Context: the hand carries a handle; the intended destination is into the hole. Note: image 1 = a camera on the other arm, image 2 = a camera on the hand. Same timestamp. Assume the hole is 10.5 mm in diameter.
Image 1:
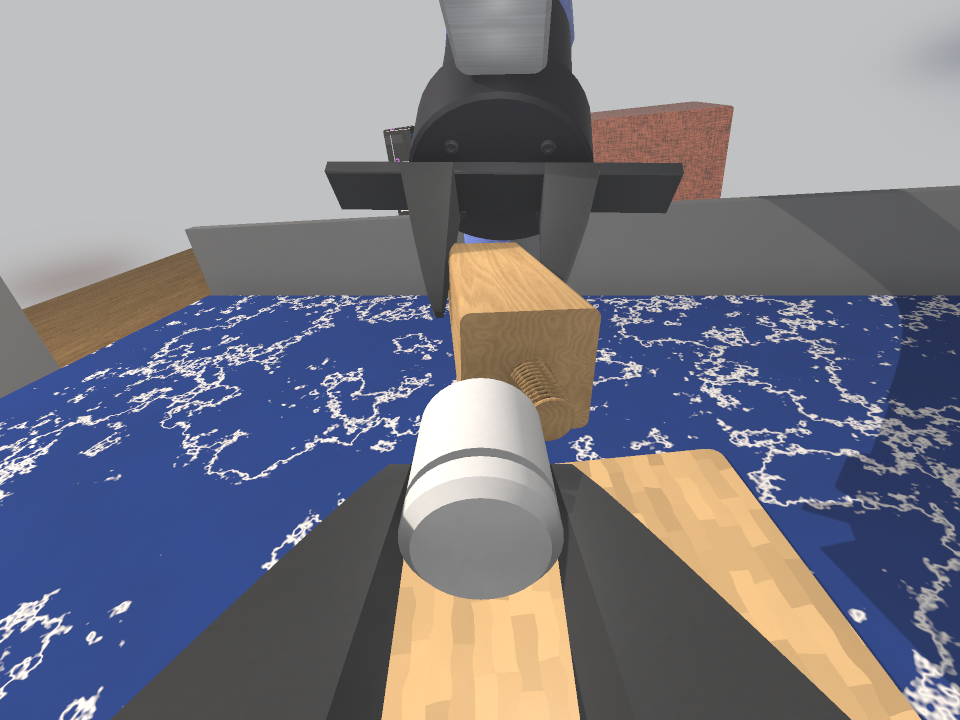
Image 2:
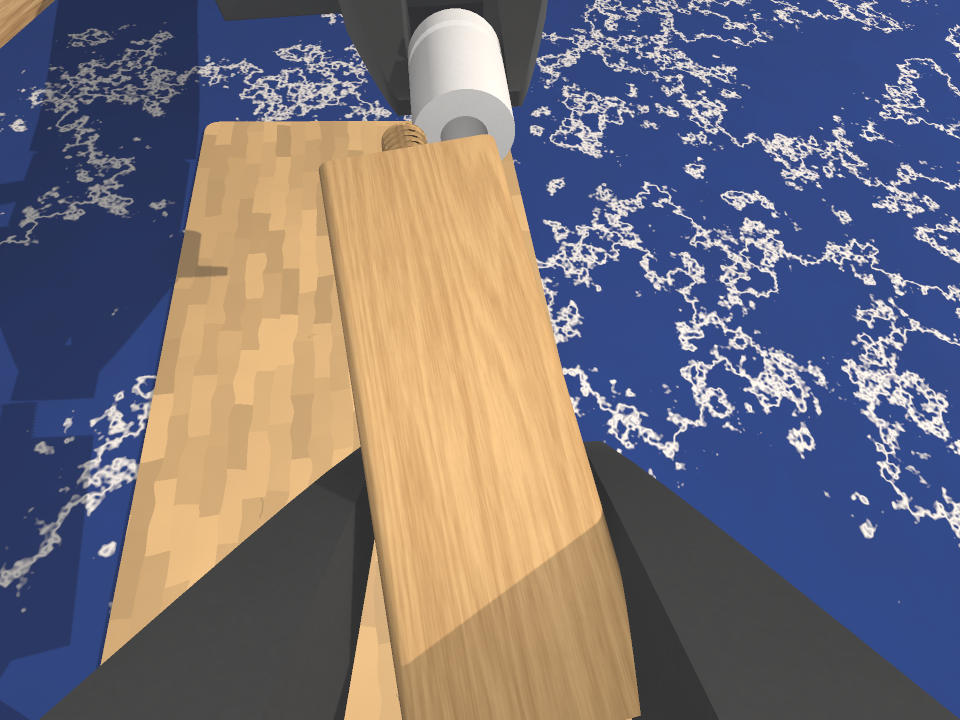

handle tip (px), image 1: [550, 421]
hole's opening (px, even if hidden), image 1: [480, 430]
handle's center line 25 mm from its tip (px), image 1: [523, 363]
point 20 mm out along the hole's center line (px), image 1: [480, 379]
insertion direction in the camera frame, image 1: [0.00, 0.44, -0.90]
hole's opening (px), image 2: [464, 137]
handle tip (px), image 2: [403, 141]
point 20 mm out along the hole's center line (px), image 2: [473, 208]
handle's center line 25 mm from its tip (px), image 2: [424, 234]
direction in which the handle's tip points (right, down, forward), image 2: [-0.22, -0.90, 0.37]
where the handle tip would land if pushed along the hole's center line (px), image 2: [403, 137]
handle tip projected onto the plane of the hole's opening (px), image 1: [551, 425]
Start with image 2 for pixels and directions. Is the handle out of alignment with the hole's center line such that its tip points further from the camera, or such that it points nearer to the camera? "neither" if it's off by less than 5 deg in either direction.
neither
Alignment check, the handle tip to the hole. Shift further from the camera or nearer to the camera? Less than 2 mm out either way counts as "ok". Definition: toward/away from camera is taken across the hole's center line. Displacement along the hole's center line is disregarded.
ok
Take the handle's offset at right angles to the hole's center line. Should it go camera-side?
No.
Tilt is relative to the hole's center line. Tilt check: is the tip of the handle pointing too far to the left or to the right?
left
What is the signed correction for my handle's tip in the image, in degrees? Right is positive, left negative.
6.9°
